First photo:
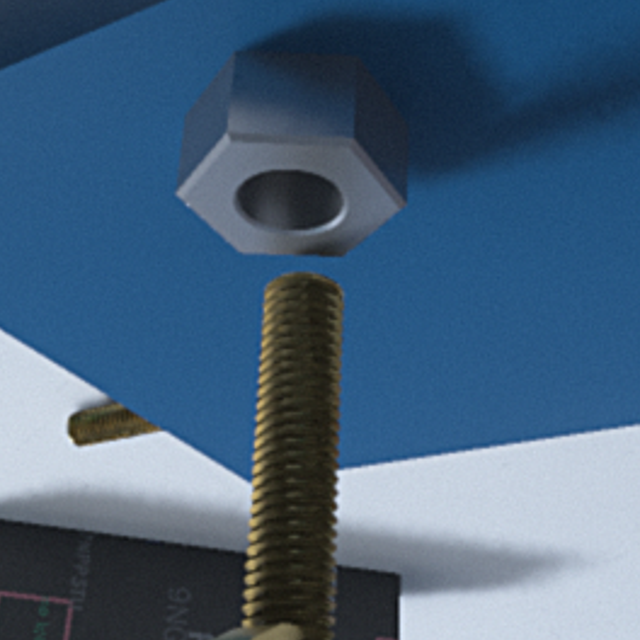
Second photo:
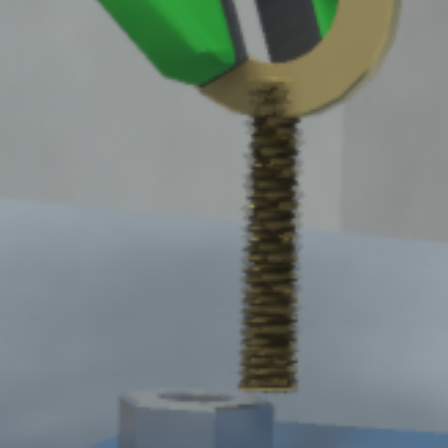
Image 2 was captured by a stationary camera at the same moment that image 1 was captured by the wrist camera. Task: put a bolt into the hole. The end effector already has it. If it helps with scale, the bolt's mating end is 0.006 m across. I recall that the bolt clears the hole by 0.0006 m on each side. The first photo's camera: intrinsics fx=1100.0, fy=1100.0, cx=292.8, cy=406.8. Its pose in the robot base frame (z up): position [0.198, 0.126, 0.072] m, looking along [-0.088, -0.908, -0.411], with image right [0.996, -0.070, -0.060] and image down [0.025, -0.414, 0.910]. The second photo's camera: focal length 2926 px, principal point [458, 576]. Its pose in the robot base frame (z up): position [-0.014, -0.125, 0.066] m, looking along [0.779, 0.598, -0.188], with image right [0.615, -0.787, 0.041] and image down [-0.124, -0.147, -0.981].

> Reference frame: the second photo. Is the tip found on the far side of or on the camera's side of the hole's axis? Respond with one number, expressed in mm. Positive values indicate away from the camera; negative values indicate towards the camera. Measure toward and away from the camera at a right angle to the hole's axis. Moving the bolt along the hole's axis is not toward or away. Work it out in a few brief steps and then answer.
The second photo: tip at [268, 389], hole at [196, 396]
The first photo: tip at [304, 291], hole at [290, 204]
Let g be the gap along the axis, d the offset away from the second photo's camera, and s the offset to the right in the second photo
s ≈ 6.8 mm
In the second photo it looks 0.9 mm out along the axis: 0.99 g + 0.13 d = 0.9
In the first photo it looks 1.5 mm across the axis (right is positive): 0.66 d + 0.75 s = 1.5
Solving: g = 1.6 mm, d = -5.5 mm
So: -5.5
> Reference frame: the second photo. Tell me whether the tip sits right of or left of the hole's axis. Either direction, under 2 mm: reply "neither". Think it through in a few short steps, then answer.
Tip at [268, 389], hole at [196, 396]
Gap along the axis ≈ 1.6 mm
Pushed straight in, it lands at [267, 406]
Its miss has a component of 71.7 px right
Scale that way ≈ 10.56 px/mm
Offset = 71.7 / 10.56 = 6.8 mm
So: right
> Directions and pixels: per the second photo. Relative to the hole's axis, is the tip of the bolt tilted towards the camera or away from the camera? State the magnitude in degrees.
towards, 1 degree
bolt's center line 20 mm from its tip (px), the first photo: [291, 554]
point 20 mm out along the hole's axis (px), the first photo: [270, 486]
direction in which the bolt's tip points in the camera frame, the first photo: [0.05, -0.90, 0.43]
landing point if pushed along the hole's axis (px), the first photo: [305, 272]
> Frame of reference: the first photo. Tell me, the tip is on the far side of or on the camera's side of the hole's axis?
far side
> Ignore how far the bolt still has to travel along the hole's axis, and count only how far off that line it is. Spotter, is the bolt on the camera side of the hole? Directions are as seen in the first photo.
No
